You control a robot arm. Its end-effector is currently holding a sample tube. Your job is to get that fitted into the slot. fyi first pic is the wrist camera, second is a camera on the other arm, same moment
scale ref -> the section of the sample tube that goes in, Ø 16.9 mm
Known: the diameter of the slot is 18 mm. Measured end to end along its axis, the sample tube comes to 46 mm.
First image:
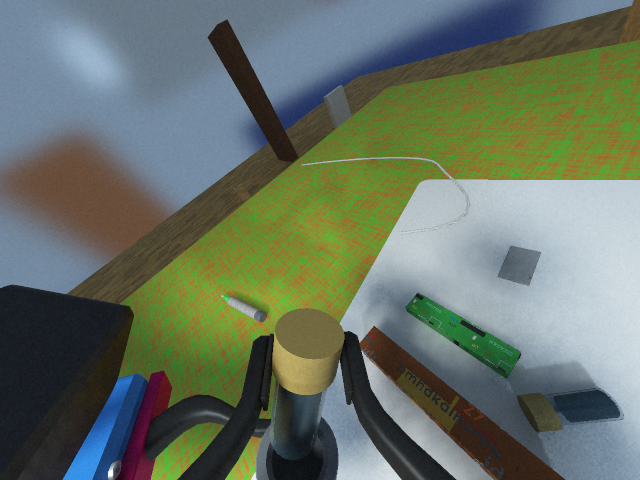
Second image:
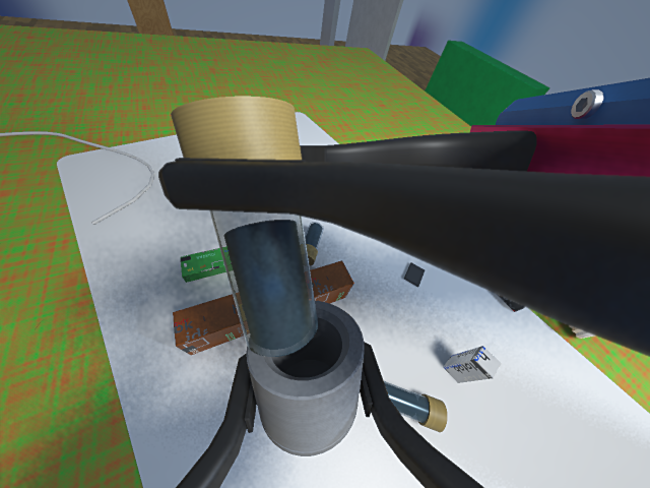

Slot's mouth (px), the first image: (297, 454)
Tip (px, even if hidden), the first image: (293, 432)
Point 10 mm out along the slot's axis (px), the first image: (296, 441)
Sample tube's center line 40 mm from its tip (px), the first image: (307, 346)
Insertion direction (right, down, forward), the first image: [-0.01, 0.88, 0.48]
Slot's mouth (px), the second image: (306, 338)
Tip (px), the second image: (283, 332)
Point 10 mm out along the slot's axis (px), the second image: (304, 307)
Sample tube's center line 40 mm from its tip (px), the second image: (245, 153)
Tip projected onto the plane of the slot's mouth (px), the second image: (284, 340)
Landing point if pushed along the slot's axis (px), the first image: (293, 436)

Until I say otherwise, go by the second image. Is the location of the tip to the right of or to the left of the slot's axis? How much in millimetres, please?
Left, 5.3 mm

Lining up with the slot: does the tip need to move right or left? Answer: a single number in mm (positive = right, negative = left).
+5.3

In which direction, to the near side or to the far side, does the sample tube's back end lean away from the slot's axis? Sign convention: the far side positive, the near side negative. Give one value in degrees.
+10

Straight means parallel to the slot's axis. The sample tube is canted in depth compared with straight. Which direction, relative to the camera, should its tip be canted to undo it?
Away from the camera

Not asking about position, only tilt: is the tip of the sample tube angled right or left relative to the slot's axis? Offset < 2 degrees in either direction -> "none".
Right

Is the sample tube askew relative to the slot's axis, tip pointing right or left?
Right
